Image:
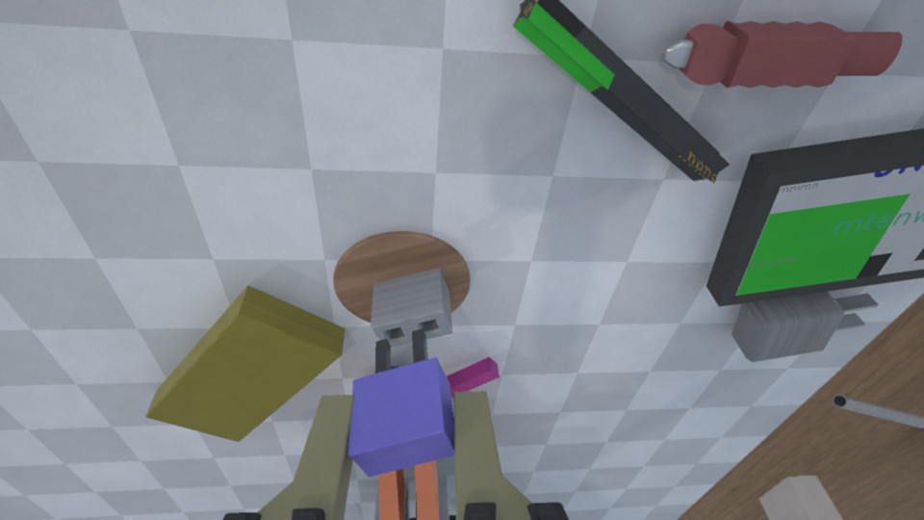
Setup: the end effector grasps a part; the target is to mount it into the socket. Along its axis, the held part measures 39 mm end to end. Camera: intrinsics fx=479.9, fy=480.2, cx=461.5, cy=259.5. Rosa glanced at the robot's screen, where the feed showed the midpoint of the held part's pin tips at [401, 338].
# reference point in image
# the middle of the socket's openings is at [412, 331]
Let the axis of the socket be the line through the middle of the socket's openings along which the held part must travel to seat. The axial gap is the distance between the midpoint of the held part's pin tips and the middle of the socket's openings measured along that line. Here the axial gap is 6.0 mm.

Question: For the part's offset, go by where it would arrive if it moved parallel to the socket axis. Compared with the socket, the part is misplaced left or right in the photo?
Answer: Left
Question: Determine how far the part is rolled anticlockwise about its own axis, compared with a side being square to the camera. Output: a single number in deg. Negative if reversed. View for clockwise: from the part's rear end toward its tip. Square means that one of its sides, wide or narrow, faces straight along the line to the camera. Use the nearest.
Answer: +18.7
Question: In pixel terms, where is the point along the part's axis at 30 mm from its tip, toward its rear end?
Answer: [403, 423]
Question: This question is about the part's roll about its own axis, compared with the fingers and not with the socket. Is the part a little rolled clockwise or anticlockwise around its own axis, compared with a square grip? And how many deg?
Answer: Anticlockwise, 15.5°
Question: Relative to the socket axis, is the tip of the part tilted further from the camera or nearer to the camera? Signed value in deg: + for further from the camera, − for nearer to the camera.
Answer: +3.4
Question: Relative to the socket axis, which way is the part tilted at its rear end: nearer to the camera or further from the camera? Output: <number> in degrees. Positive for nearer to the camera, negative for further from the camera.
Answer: +3.4
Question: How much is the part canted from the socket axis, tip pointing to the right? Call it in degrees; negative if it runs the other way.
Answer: -2.0
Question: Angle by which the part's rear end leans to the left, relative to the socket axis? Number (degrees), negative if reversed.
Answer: -2.0
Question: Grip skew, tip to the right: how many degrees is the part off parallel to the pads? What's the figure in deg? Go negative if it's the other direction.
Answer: -5.0
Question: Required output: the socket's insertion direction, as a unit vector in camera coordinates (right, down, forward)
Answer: [-0.08, -0.69, 0.72]
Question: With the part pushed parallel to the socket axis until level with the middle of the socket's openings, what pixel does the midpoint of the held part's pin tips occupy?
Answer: [401, 323]
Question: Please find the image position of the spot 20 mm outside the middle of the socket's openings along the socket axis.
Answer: [412, 383]
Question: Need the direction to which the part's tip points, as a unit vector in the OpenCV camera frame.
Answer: [-0.12, -0.64, 0.76]
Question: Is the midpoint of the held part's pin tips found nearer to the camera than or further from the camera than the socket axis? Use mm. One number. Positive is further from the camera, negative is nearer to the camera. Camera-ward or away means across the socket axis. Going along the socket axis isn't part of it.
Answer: -4.0
